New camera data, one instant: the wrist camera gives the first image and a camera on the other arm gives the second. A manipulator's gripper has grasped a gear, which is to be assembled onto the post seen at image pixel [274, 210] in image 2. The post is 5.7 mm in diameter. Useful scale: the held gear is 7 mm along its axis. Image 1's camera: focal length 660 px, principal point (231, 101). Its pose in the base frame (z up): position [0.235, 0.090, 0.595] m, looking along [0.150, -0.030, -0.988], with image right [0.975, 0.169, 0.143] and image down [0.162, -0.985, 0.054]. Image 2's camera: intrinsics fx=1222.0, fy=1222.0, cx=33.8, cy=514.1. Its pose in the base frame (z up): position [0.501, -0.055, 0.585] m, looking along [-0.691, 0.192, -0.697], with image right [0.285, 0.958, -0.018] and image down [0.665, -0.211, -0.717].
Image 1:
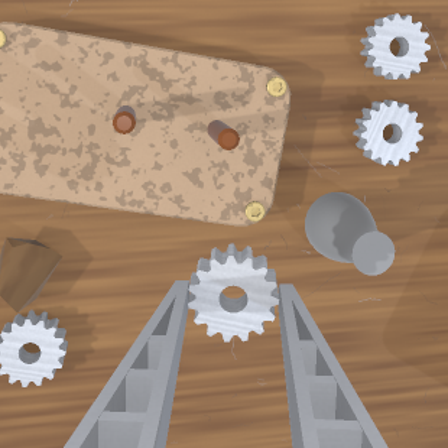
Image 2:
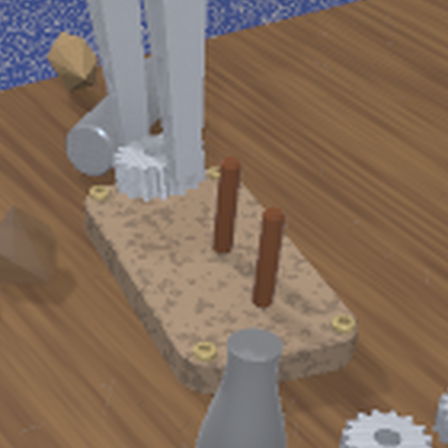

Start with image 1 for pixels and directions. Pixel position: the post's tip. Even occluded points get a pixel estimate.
(229, 139)
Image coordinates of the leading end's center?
(233, 285)
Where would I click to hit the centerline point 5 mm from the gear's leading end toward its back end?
(233, 294)
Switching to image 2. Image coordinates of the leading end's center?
(161, 181)
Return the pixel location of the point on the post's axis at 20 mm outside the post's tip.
(284, 135)
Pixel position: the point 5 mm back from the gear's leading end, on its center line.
(159, 160)
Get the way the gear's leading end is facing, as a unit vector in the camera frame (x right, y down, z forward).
[0.17, 0.78, 0.61]
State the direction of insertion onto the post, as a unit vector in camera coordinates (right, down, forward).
[0.02, 0.72, 0.70]
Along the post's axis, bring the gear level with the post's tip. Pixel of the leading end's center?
(157, 242)
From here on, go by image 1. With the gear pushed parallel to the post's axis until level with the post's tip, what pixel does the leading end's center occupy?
(224, 265)
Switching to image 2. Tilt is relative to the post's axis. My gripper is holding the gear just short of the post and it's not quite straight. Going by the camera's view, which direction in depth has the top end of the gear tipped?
Away from the camera
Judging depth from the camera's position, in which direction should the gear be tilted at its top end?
Toward the camera's position
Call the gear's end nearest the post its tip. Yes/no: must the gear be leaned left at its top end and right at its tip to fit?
no
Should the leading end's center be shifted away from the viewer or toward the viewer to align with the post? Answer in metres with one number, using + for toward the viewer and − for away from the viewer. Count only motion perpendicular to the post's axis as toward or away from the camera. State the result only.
-0.0178
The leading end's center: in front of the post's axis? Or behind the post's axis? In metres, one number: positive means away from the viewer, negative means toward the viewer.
-0.0178
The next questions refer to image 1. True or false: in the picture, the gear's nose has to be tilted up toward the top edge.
False
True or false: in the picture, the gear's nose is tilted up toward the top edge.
True
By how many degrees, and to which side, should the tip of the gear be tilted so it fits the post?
9.2° to the left
